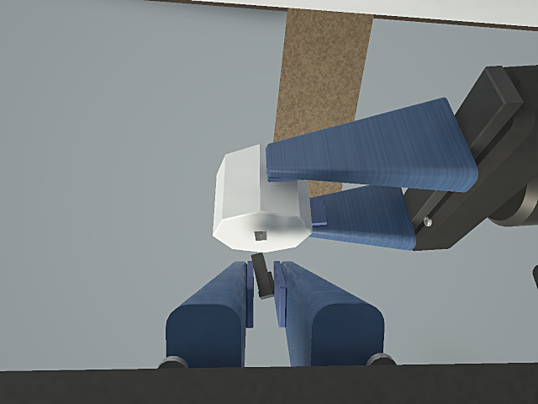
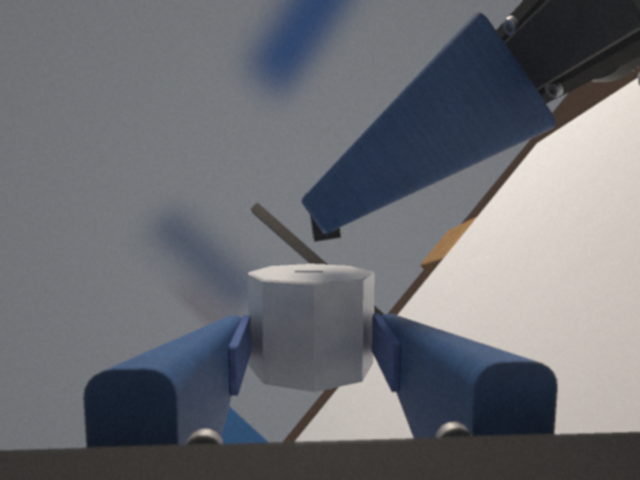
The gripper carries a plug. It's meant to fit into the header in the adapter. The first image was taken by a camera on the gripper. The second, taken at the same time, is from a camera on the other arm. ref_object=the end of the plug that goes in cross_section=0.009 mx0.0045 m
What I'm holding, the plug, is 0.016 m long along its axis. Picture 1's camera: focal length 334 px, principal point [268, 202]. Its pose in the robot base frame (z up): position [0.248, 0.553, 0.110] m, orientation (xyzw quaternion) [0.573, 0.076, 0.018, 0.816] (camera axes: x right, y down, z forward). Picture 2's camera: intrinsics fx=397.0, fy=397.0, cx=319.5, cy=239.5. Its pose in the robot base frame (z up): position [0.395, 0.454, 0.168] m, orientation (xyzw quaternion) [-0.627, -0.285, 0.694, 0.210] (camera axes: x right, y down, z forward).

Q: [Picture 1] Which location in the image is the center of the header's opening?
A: [260, 236]
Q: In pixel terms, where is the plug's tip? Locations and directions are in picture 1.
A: [257, 255]
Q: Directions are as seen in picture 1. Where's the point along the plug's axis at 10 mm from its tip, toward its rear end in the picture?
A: [263, 281]
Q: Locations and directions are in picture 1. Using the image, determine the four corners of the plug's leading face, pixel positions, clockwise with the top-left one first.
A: [250, 254], [262, 251], [264, 256], [253, 259]
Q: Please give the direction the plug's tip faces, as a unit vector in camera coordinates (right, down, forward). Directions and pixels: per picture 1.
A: [-0.23, -0.90, 0.36]
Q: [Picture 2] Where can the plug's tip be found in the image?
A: [326, 238]
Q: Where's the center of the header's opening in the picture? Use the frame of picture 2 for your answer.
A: [309, 271]
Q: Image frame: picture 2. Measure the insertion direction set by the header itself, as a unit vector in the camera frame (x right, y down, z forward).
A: [0.00, 1.00, 0.07]
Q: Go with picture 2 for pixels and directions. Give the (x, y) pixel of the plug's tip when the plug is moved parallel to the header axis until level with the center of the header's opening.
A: [326, 270]
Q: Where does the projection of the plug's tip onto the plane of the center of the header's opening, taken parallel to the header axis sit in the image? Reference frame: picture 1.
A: [257, 230]
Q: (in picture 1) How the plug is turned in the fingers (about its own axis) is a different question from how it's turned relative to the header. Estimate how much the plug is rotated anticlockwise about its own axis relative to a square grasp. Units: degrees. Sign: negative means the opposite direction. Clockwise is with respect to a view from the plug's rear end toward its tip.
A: 7
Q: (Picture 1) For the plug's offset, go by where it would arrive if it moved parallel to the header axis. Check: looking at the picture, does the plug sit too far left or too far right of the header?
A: Too far left
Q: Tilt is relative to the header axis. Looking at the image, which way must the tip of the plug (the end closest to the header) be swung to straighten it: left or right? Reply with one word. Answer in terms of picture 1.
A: right
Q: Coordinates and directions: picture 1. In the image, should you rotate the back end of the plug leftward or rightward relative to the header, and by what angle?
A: Leftward, 12°
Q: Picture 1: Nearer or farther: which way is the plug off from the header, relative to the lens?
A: Nearer
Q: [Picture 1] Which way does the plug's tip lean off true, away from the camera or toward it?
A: Toward
